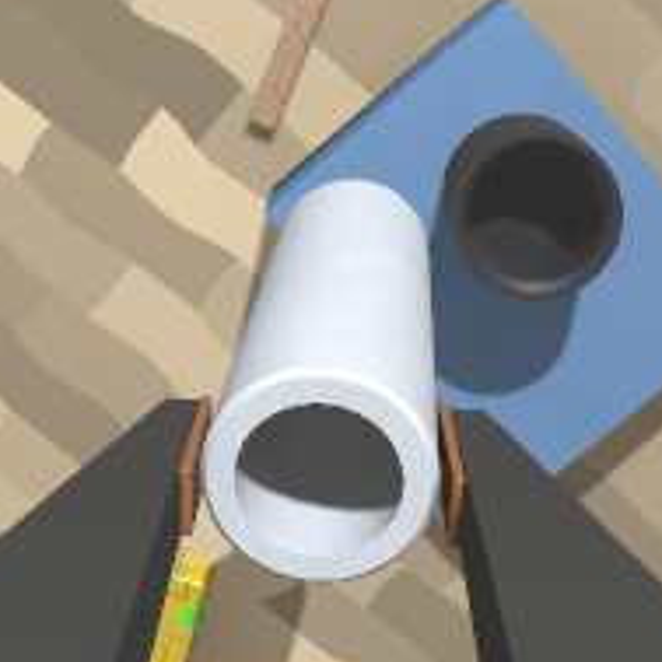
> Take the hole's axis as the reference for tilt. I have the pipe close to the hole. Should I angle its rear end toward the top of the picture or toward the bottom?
Top

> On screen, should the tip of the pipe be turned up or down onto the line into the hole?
down

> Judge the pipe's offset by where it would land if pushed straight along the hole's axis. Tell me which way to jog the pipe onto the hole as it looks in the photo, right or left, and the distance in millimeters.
Right, 42.5 millimeters

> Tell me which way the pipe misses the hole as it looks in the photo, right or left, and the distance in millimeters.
Left, 42.5 millimeters

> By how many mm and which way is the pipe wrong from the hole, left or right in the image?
42.5 mm left

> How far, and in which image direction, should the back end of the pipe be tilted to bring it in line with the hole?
2° to the right

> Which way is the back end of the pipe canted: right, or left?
It's canted left.
